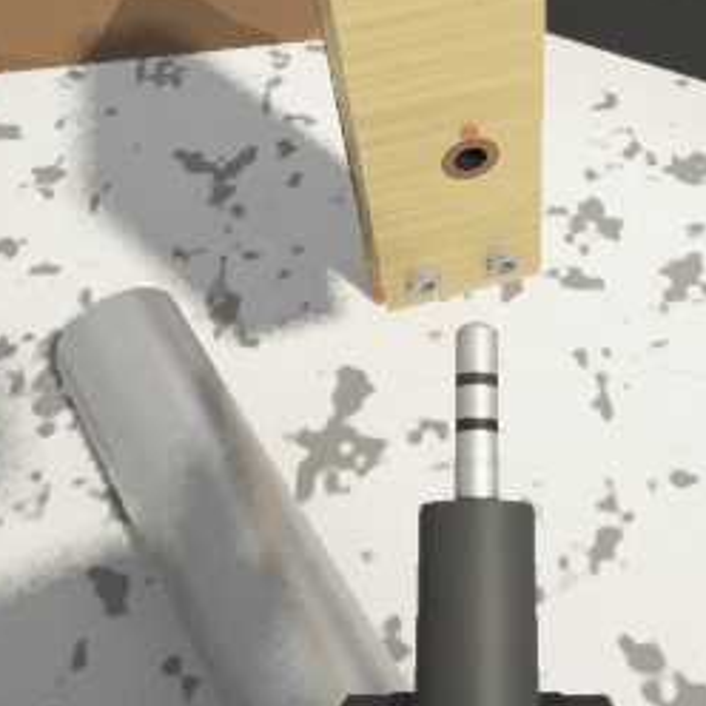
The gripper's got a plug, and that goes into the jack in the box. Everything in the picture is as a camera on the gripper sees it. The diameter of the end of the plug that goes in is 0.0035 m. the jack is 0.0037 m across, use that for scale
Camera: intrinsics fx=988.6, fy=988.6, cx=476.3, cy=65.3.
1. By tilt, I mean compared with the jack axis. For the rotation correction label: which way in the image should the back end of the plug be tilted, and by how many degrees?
Right, 17°
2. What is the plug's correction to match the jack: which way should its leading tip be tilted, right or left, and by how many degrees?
Left, 17 degrees
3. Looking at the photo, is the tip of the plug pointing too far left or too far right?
It's pointing too far right.
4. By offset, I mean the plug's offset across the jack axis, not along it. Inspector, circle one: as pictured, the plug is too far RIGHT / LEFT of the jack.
Left
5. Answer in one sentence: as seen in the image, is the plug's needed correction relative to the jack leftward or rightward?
Its needed correction is rightward.
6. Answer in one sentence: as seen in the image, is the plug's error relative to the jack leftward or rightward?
Its error is leftward.
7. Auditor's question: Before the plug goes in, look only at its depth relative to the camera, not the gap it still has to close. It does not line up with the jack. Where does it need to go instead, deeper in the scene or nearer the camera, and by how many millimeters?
Deeper in the scene, 10.5 mm
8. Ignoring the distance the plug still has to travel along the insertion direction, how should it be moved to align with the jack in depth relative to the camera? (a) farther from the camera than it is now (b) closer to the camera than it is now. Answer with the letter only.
a
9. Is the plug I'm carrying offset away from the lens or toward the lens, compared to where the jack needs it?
It's offset toward the lens.
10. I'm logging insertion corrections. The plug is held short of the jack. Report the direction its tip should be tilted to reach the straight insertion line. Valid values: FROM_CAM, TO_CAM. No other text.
FROM_CAM
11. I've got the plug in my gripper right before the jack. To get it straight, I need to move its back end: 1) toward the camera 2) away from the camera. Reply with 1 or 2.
1
